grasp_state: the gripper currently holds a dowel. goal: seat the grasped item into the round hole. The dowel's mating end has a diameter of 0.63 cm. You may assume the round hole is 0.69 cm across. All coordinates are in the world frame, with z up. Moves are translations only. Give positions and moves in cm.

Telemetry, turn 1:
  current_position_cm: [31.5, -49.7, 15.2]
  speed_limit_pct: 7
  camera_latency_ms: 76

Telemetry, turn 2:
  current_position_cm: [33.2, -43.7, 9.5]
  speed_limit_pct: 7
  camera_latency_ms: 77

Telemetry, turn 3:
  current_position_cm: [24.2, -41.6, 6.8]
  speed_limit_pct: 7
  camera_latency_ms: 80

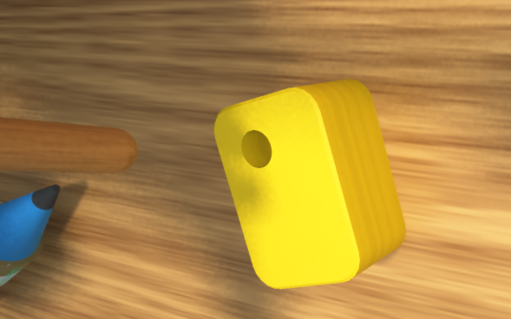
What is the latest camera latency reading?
80 ms
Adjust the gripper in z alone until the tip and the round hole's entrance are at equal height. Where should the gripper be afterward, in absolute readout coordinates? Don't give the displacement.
[24.2, -41.6, 4.2]
